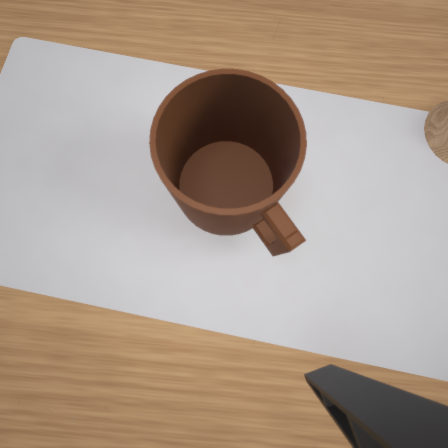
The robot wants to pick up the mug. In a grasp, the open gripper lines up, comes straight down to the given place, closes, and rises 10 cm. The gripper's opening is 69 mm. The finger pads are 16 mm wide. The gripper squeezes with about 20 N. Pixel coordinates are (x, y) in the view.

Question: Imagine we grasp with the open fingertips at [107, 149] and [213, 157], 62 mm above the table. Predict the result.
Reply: It's held firmly, and lifts cleanly.
